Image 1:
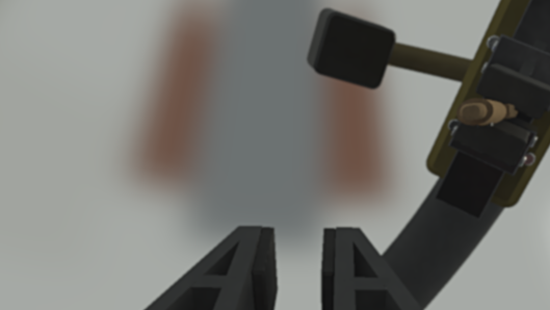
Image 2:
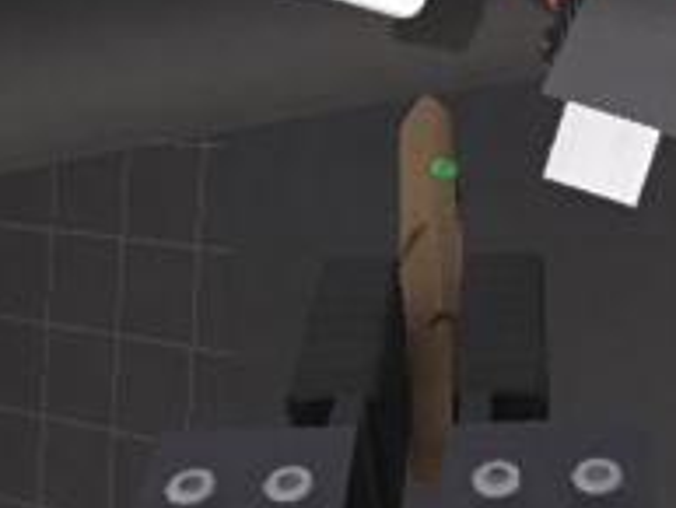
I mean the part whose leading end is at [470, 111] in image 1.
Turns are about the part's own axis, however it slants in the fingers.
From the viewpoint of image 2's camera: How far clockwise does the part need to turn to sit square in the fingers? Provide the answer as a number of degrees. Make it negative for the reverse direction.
-31
